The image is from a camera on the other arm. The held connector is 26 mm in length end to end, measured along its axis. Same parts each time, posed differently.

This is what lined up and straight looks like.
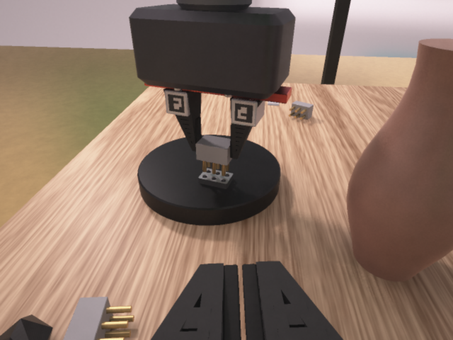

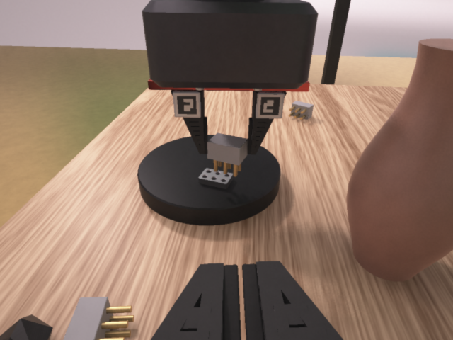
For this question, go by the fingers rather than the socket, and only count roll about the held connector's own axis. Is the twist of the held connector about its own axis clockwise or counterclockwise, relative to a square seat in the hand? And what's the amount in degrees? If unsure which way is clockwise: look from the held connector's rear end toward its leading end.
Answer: Clockwise, 23°
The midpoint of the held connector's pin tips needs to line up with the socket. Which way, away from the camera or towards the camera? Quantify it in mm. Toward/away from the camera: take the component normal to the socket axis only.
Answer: Away, 7.6 mm
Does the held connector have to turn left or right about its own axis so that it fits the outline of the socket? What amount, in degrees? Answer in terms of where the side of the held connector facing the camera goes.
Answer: Right, 3°
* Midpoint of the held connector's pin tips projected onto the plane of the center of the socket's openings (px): [227, 180]
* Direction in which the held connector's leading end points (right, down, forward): [-0.01, 0.85, 0.53]

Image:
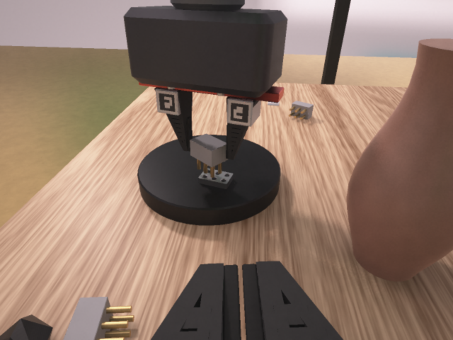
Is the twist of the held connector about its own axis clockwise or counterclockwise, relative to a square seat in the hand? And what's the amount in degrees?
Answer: Clockwise, 26°
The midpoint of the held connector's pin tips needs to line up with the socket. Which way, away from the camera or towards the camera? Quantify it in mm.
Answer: Towards, 0.9 mm
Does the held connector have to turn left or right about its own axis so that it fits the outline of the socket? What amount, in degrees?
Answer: Right, 26°
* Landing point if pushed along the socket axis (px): [209, 175]
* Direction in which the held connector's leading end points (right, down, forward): [-0.01, 0.85, 0.53]

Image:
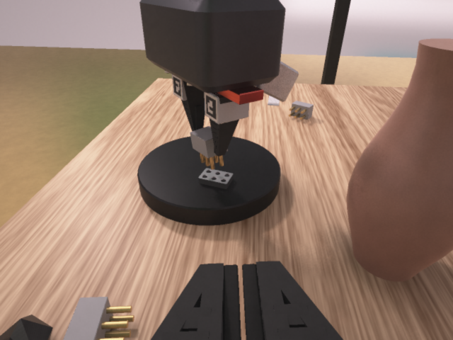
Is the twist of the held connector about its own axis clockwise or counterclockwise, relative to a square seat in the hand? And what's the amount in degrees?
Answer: 0°
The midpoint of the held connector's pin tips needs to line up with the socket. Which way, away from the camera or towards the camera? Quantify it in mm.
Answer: Towards, 0.2 mm
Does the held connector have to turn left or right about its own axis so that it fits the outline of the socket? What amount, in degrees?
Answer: Right, 38°
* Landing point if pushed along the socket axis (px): [212, 175]
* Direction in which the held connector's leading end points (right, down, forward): [0.12, 0.87, 0.47]

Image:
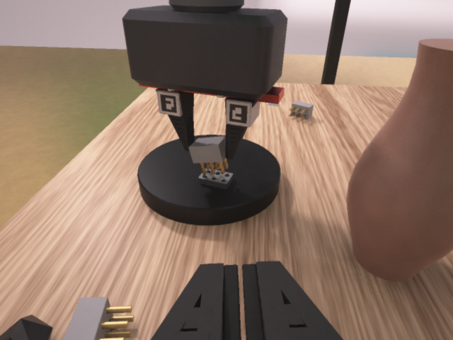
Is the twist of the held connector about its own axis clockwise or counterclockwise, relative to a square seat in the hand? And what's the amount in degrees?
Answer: 0°
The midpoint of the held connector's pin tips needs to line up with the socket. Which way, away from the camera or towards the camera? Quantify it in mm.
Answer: Away, 0.3 mm
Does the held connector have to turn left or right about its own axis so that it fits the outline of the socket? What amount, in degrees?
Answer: 0°
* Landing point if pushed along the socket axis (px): [215, 175]
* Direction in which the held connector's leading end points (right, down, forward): [0.23, 0.87, 0.43]

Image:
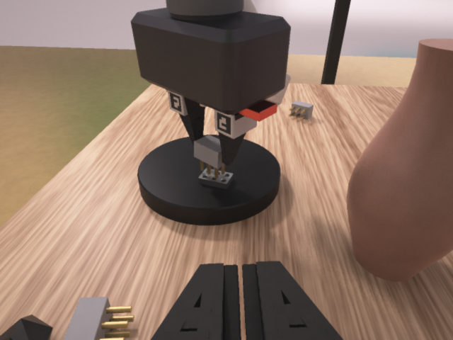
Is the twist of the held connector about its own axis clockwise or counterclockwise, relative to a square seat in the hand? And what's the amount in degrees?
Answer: Counterclockwise, 4°
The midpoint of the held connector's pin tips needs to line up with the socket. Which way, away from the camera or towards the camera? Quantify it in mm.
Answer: Towards, 3.1 mm
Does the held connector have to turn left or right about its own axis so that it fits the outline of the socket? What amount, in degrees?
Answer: Right, 20°
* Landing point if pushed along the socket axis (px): [212, 173]
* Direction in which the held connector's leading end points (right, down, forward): [-0.06, 0.84, 0.54]

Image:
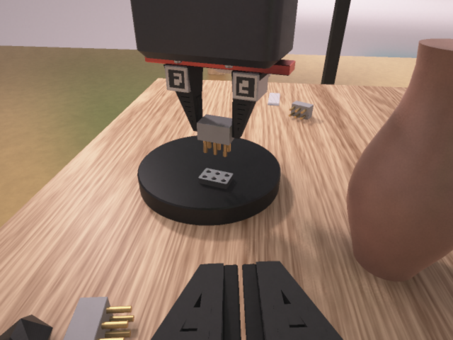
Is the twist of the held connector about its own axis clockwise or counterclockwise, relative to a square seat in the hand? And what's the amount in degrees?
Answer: Counterclockwise, 3°
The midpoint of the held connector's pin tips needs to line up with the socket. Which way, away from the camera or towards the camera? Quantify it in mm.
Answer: Towards, 3.0 mm
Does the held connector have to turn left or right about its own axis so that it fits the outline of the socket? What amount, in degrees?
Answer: Left, 1°
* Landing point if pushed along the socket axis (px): [217, 173]
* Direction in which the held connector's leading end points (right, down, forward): [-0.02, 0.84, 0.55]

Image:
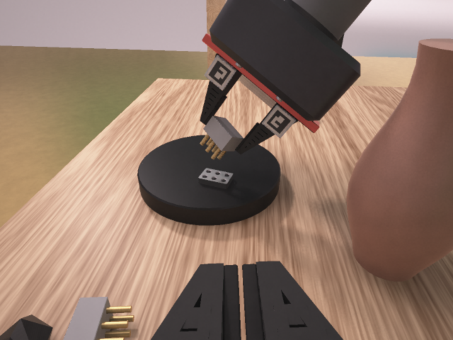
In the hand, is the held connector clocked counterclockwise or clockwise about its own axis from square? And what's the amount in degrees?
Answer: Clockwise, 25°
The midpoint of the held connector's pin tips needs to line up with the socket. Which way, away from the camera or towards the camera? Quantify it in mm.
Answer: Towards, 11.4 mm
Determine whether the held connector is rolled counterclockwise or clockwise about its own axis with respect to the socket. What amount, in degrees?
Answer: Clockwise, 25°
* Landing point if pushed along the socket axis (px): [210, 168]
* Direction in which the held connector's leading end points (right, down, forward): [-0.57, 0.70, 0.43]
